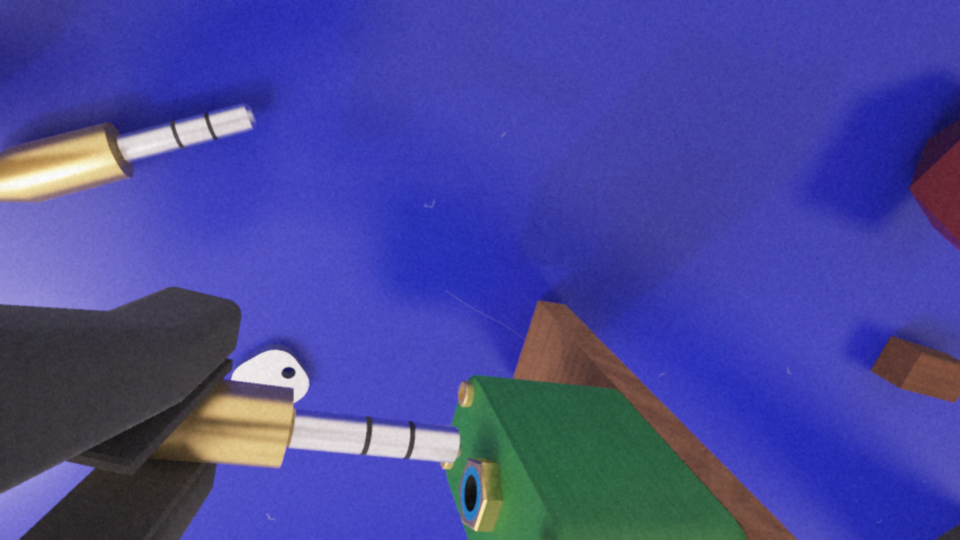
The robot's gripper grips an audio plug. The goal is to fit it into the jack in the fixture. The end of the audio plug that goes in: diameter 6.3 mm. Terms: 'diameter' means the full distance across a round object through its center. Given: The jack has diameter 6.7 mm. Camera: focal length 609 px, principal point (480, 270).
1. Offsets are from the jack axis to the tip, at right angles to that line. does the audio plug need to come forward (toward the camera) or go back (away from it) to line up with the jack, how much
back, 8 mm
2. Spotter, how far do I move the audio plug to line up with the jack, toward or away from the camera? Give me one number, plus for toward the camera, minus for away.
-8 mm
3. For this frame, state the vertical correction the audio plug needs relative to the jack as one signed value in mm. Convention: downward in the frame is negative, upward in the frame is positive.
-8 mm
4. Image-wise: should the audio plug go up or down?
Down
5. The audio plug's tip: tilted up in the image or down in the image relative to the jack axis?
down
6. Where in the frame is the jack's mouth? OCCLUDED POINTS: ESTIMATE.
(470, 493)
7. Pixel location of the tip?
(457, 444)
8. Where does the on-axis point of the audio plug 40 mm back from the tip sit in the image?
(219, 420)
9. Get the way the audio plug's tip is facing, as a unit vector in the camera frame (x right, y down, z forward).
[0.92, 0.20, 0.35]
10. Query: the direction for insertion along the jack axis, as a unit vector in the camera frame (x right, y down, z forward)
[0.92, 0.15, 0.36]
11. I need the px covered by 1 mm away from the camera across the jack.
2.0
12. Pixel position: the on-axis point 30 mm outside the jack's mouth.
(309, 488)
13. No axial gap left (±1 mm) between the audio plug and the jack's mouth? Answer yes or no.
no
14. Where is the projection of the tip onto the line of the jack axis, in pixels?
(439, 492)
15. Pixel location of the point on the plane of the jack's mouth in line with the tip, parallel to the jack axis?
(489, 446)
